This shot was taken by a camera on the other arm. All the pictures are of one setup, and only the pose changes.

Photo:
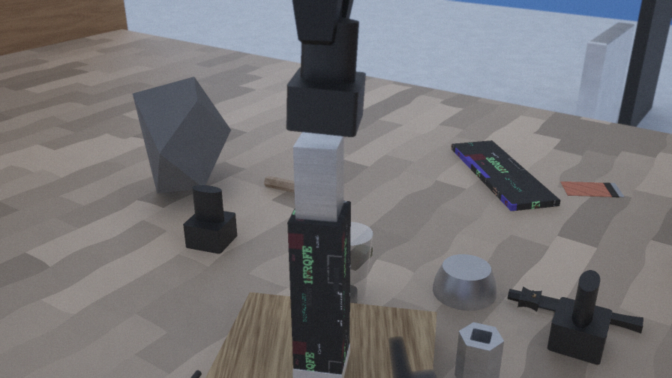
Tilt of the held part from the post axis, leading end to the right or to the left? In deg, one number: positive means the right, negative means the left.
-3.0
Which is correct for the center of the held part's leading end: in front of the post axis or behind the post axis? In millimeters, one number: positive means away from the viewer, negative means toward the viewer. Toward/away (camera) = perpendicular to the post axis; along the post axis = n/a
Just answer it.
-3.8
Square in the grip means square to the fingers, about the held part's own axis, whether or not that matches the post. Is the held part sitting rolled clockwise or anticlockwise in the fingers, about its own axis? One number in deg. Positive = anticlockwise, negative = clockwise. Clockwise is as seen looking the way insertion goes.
2.6
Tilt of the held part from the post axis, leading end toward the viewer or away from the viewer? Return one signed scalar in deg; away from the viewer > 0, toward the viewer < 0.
0.7
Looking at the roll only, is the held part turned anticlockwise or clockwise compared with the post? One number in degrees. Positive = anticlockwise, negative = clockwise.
1.6
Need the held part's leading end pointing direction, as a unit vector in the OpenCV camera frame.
[-0.05, 0.89, 0.45]

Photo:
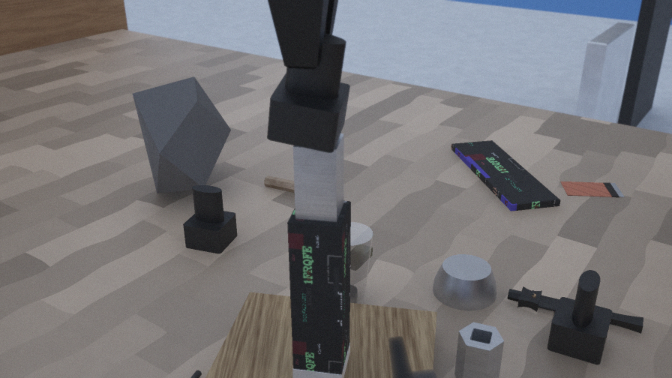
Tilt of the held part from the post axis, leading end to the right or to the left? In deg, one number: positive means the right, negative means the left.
-7.2
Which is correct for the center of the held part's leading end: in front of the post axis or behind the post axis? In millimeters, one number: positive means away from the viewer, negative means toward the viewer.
1.1
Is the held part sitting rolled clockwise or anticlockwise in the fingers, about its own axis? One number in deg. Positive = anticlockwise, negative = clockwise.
0.6
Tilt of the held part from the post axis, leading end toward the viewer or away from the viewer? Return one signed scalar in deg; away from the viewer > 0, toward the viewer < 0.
8.9
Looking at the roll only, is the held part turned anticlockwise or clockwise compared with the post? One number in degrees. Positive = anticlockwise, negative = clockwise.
0.0
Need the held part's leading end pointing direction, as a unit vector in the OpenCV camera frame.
[-0.13, 0.82, 0.56]

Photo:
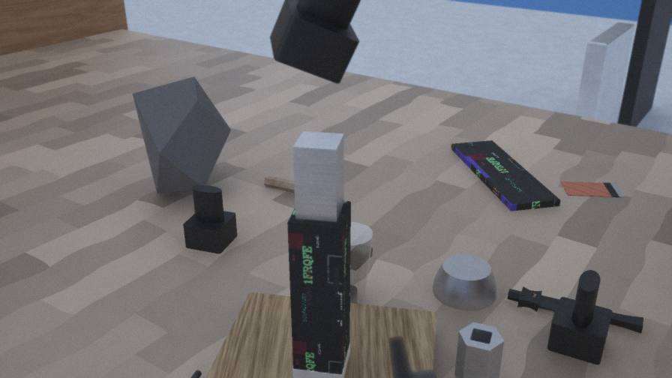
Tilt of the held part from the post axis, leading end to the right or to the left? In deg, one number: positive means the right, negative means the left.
-24.3
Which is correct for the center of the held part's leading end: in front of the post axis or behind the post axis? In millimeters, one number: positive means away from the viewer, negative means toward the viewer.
1.1
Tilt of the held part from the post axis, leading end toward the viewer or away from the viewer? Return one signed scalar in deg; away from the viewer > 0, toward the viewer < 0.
3.3
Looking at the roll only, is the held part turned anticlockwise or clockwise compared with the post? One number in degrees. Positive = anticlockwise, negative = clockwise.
20.1
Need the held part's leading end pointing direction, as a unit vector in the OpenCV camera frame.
[-0.41, 0.80, 0.43]

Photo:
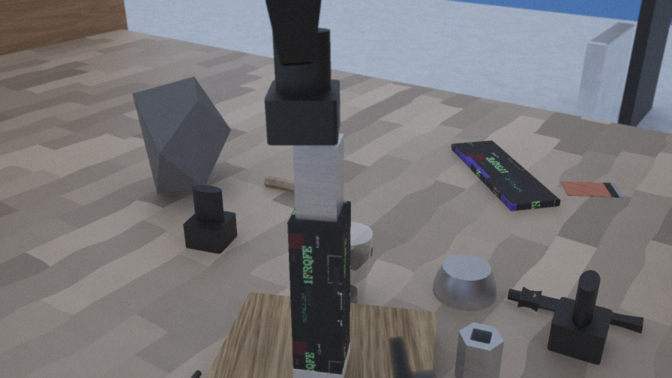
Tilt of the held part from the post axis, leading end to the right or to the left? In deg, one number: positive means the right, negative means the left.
0.8
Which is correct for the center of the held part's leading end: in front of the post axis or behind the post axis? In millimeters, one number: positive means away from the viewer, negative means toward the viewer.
-6.6
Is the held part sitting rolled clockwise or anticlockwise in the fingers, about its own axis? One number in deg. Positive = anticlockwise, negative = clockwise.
-9.9
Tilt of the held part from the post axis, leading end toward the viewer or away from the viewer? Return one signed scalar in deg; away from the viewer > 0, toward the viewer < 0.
-0.1
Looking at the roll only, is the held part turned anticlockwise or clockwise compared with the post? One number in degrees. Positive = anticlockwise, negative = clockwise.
7.9
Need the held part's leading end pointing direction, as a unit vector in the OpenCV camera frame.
[0.02, 0.90, 0.44]
